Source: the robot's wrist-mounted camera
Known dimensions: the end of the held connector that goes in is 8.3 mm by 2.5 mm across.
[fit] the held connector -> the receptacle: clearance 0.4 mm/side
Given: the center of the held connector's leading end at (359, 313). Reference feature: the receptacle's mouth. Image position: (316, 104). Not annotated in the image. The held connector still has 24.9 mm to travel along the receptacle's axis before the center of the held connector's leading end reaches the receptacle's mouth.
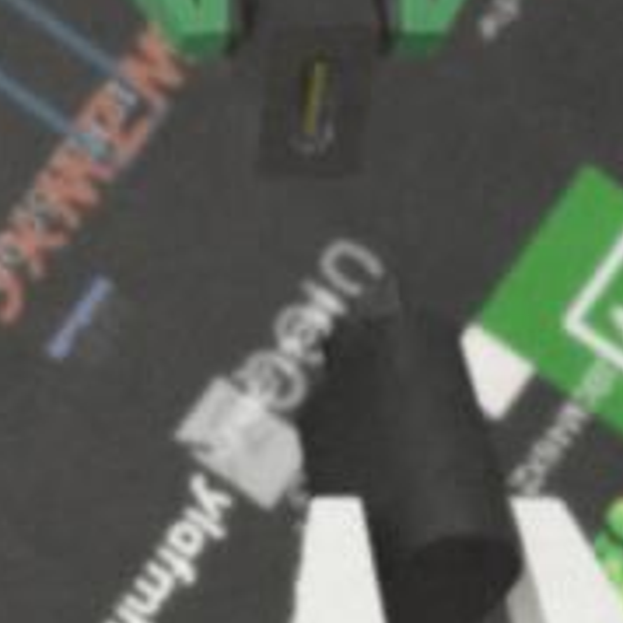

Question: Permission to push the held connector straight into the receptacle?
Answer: No. Roll the held connector 25 deg counterclockwise, as seen from its back end. Then slide it straight in.
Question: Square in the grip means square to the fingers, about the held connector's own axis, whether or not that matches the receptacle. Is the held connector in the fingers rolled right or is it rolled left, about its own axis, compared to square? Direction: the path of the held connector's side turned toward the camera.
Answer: Right
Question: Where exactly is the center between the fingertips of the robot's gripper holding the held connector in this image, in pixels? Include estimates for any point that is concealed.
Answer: (427, 518)
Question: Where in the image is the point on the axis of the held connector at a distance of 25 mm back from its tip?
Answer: (424, 582)
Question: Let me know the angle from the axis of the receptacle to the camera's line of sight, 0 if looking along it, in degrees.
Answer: 36 deg
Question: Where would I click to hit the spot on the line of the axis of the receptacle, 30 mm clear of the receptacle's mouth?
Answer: (370, 361)
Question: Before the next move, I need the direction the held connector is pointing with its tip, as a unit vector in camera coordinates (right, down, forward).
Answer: [-0.03, -0.74, 0.68]
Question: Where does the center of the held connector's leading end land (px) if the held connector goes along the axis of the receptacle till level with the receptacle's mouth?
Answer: (316, 106)
